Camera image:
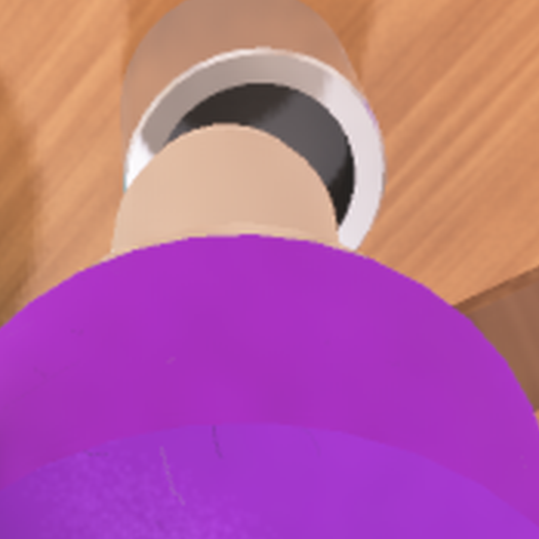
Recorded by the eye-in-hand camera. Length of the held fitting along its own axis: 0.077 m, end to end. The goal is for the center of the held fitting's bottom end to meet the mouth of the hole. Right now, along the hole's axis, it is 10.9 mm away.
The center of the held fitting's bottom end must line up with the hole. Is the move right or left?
Right

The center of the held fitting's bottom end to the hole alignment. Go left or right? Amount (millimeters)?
Right, 3 mm

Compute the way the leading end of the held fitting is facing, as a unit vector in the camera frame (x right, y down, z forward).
[0.07, -0.56, 0.83]

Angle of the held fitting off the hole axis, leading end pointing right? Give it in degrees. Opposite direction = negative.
+3

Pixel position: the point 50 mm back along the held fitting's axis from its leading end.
(229, 493)

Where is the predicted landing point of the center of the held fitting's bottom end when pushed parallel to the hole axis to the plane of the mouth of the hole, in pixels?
(216, 173)

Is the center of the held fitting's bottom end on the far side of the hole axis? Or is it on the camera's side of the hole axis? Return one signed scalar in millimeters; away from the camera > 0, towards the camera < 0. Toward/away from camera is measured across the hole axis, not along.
-2

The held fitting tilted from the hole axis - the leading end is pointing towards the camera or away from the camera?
Away

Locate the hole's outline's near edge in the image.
(234, 86)

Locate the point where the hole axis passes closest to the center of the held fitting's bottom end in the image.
(265, 226)

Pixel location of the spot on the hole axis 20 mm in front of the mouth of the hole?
(274, 267)
